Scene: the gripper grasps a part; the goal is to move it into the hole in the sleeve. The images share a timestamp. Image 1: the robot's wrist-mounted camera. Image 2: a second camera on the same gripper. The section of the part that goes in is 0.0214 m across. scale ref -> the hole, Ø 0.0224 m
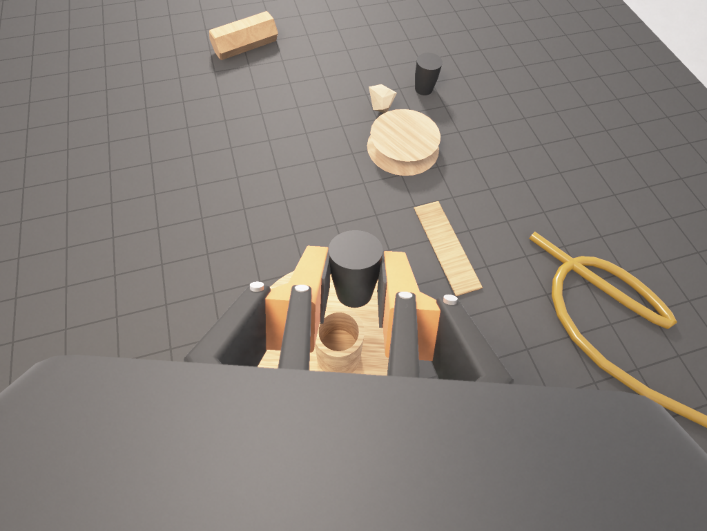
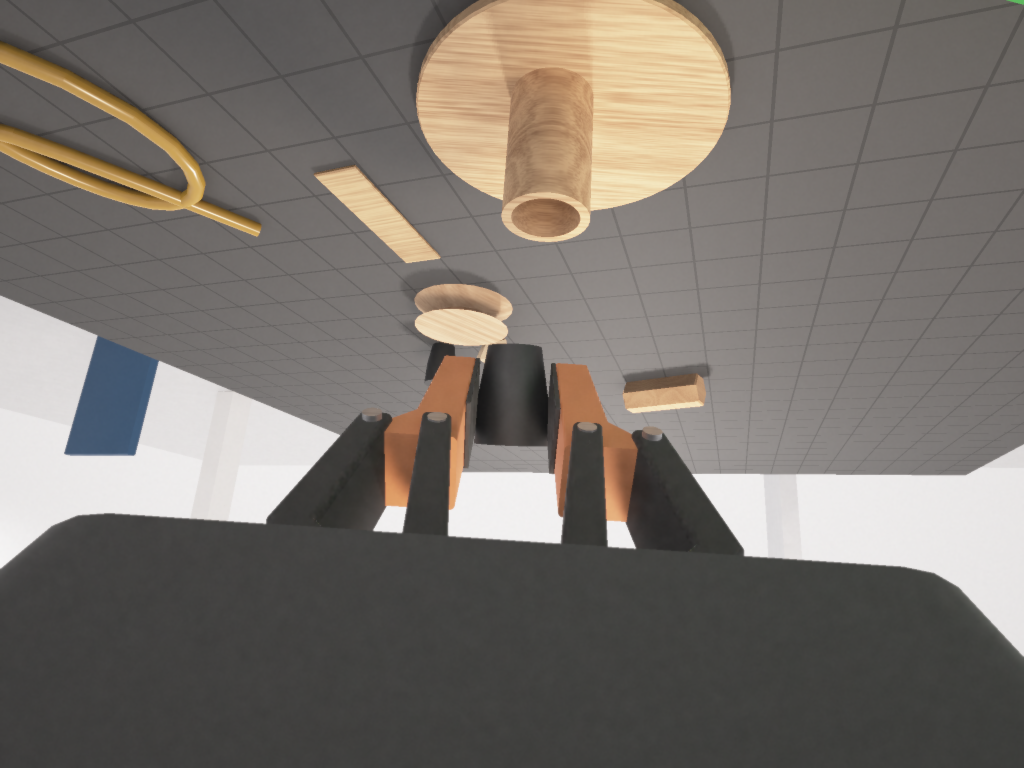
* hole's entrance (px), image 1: (338, 331)
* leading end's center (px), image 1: (354, 293)
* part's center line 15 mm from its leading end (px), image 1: (354, 272)
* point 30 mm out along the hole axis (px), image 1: (338, 311)
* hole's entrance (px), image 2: (545, 218)
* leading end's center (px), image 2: (515, 346)
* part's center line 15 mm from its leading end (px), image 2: (513, 395)
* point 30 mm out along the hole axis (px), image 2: (540, 303)
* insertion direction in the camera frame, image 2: [0.06, -0.95, 0.30]
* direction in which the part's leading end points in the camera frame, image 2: [0.04, -1.00, 0.06]
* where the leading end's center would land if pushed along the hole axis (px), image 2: (523, 224)
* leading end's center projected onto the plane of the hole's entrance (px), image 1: (351, 325)
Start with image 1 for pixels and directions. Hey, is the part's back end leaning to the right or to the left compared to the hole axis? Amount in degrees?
1.1° left
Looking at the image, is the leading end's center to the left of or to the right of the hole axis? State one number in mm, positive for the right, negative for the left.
7
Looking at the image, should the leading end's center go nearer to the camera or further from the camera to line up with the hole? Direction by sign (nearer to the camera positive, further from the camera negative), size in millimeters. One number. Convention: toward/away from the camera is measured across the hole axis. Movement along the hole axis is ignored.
4
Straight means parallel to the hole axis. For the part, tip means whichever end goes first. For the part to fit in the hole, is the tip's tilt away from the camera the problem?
No
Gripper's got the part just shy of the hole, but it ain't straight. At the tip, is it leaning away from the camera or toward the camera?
Toward
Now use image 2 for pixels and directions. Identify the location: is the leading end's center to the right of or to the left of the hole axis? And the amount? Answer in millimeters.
7 mm left
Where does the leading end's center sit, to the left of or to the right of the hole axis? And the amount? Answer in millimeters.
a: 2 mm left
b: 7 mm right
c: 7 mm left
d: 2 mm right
c
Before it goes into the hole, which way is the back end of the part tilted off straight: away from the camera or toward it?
The back end is tilted 14.2° away from the camera.
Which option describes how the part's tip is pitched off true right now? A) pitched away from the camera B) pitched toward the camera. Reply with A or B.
B
